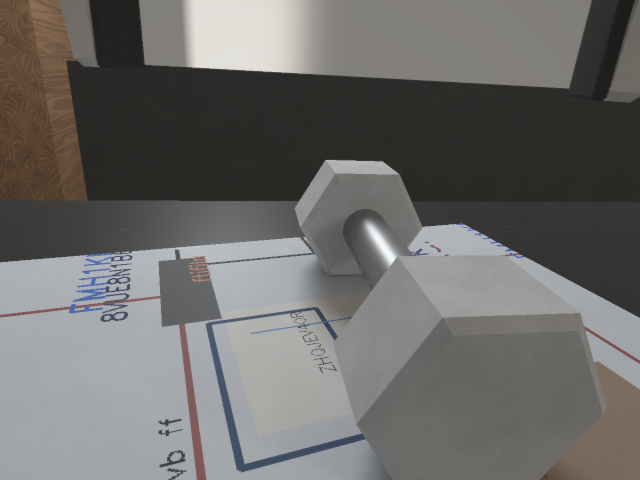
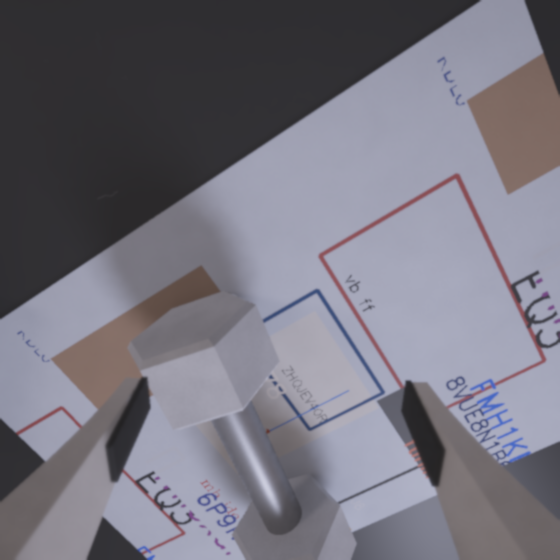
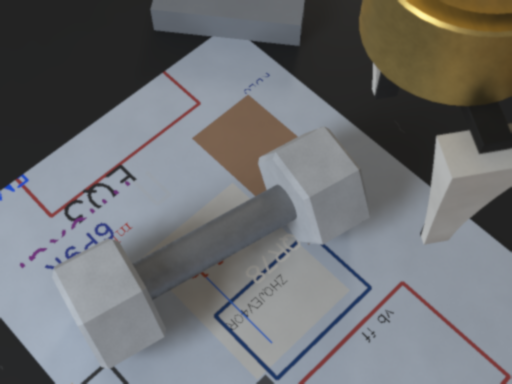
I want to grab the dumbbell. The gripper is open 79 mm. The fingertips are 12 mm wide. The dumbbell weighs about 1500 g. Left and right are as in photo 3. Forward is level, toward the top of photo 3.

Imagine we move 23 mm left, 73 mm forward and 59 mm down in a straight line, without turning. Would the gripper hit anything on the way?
Yes.
